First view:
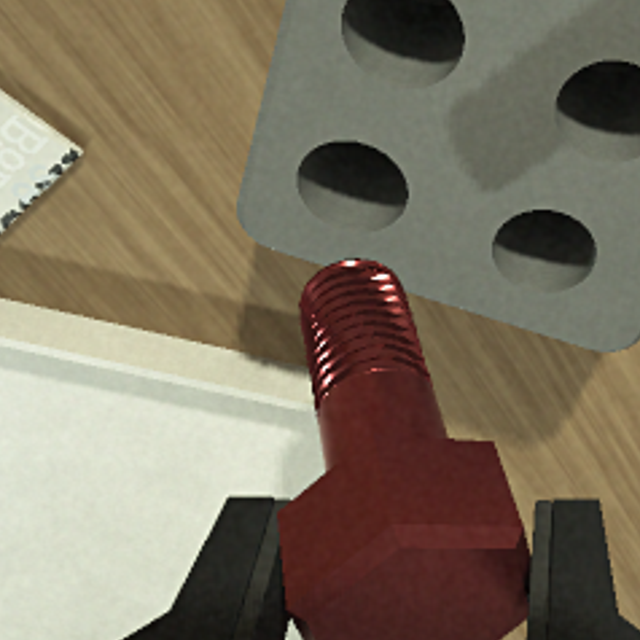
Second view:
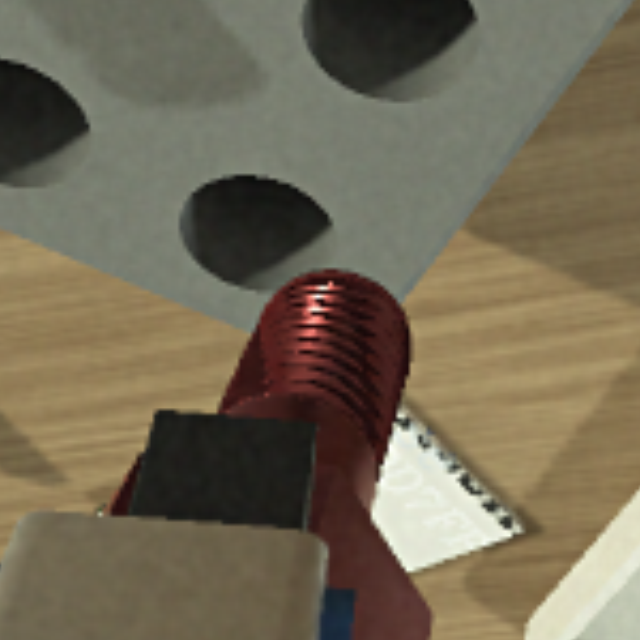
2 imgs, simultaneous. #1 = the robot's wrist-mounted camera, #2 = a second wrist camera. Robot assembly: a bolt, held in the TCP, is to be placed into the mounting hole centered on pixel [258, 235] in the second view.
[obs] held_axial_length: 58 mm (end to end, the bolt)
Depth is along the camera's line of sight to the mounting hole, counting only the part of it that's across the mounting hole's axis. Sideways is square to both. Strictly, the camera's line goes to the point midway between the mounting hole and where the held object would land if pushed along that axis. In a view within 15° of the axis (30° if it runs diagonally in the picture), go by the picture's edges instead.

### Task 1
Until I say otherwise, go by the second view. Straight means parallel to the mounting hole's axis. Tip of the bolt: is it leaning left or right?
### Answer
Right.
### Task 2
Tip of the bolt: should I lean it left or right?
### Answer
Left.
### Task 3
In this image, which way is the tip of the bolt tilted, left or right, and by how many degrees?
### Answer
Right, 4 degrees
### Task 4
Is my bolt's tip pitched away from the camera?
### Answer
Yes.
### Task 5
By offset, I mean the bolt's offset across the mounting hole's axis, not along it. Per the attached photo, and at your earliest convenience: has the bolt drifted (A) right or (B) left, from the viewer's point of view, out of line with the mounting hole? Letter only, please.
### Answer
A
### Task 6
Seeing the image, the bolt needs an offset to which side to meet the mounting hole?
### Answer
The left
